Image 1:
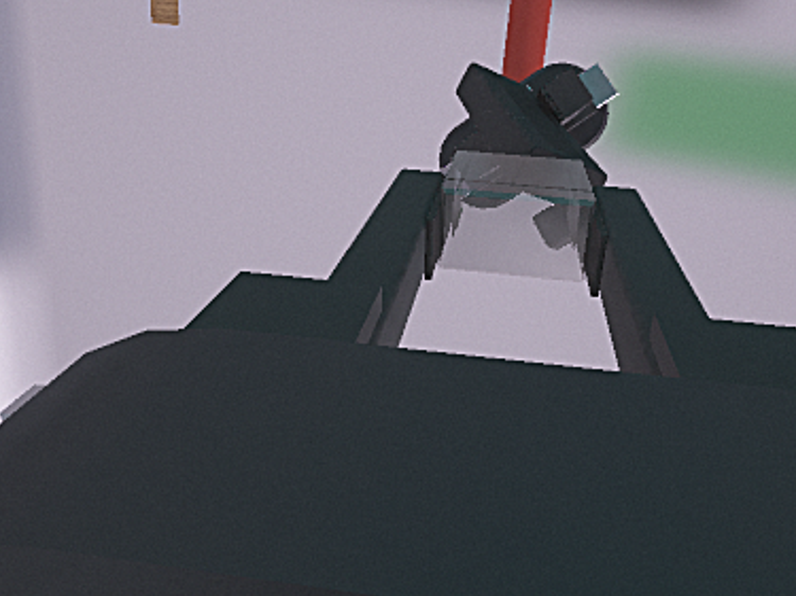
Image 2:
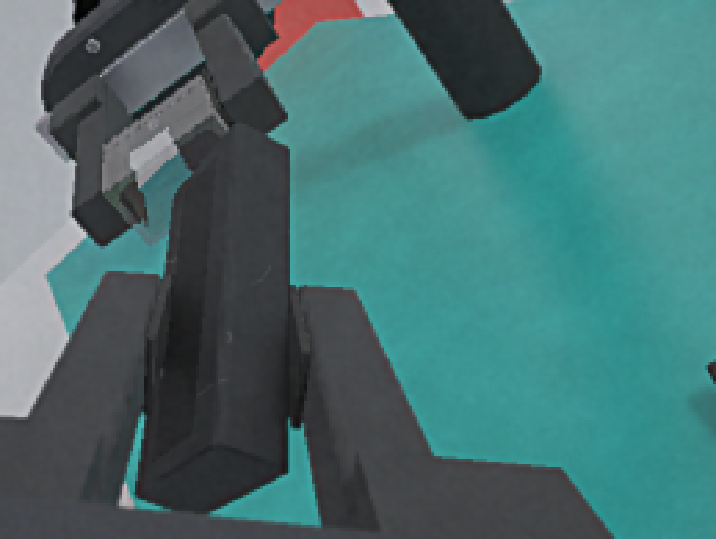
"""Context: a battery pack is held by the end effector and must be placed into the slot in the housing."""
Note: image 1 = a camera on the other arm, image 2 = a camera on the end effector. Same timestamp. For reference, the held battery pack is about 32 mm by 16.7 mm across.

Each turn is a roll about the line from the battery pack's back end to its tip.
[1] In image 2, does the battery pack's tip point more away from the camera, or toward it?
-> away
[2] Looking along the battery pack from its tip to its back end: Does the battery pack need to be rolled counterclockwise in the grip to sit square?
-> no
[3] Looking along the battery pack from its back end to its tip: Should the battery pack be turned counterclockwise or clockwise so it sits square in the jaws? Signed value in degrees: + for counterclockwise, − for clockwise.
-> +30
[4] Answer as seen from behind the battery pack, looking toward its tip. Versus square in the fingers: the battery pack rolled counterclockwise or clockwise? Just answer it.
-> clockwise
